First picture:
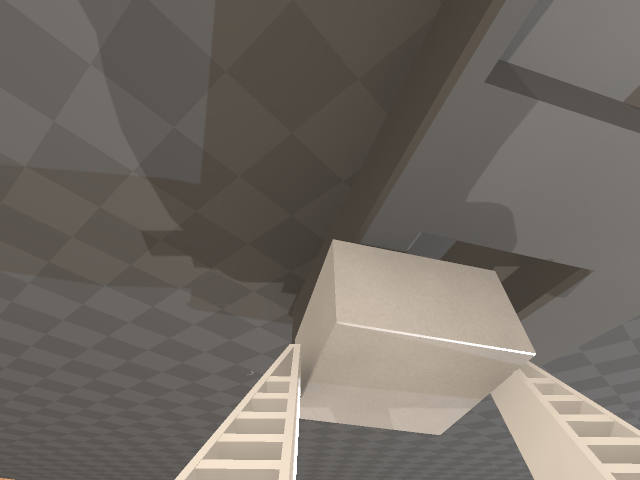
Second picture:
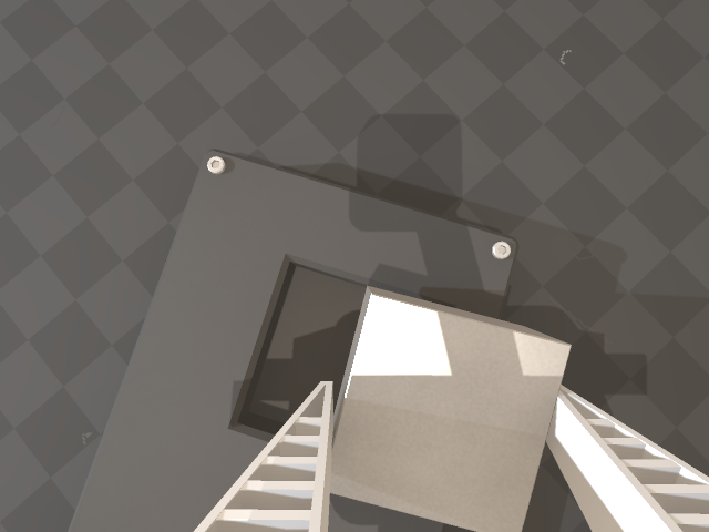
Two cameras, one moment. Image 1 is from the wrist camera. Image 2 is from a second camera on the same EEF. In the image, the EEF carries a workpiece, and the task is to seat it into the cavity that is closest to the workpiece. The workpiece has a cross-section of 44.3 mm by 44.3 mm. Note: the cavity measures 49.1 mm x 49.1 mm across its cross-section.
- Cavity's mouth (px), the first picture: (454, 304)
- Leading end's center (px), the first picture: (384, 307)
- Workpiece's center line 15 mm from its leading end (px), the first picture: (392, 353)
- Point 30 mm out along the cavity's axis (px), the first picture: (483, 407)
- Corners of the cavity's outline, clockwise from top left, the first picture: (423, 238), (584, 273), (476, 348), (351, 328)
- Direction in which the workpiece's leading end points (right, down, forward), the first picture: [0.01, -0.65, 0.76]
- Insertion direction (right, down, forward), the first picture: [0.01, -0.75, 0.66]
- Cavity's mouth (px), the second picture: (343, 366)
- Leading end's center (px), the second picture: (424, 383)
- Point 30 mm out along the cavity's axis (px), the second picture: (340, 384)
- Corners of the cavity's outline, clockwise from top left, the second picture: (289, 260), (449, 309), (401, 479), (235, 424)
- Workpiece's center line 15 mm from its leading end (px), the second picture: (435, 402)
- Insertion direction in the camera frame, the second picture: [0.01, 0.12, 0.99]
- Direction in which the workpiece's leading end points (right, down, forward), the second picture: [0.01, -0.01, 1.00]
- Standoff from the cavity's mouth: 3.8 mm
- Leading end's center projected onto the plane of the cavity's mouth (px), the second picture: (422, 380)
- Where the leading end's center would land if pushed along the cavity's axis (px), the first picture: (383, 296)

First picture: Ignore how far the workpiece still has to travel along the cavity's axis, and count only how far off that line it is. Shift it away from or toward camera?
Away

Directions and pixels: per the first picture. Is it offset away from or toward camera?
Toward

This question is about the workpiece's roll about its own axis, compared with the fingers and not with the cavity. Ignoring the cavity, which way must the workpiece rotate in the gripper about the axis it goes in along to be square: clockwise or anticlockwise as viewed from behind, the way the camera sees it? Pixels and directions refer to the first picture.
anticlockwise

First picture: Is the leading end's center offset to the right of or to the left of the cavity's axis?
Left

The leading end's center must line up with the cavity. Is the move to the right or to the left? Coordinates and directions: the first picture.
Right

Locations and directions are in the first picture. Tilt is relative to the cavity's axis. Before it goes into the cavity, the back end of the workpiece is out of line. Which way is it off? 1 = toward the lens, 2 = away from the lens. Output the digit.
1

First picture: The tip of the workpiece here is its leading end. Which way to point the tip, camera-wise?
Toward the camera.

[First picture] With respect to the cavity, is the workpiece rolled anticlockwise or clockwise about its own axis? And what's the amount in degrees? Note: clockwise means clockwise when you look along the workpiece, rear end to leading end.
3° anticlockwise

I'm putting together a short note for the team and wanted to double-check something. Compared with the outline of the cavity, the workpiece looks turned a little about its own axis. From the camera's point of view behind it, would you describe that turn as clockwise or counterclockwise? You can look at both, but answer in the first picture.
Counterclockwise

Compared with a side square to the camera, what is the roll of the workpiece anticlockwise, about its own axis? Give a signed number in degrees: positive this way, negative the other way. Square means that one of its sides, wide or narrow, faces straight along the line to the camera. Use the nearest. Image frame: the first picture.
-27
